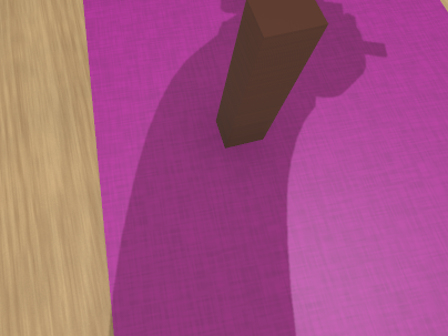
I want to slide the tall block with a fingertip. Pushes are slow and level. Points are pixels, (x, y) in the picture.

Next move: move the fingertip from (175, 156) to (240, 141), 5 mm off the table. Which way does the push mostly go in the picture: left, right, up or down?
right

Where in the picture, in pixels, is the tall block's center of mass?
(256, 85)

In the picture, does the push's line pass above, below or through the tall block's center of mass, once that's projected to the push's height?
Below it

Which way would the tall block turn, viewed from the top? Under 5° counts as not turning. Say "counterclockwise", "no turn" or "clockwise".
counterclockwise
